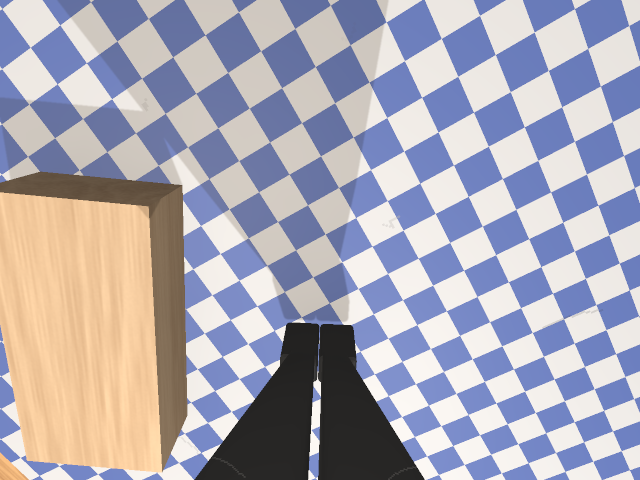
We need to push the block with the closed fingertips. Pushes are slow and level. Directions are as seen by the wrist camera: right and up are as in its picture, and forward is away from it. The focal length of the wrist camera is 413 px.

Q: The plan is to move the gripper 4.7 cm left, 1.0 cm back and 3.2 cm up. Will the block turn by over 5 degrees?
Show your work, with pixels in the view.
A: The push goes from (319, 335) to (139, 223).
In the view, it goes mostly left.
The center of mass is at (102, 326). Projected to the push's height, it's at (111, 317).
The push's line passes above the center of mass.
Pushing left, above the center of mass, turns it counterclockwise.
Answer: Yes
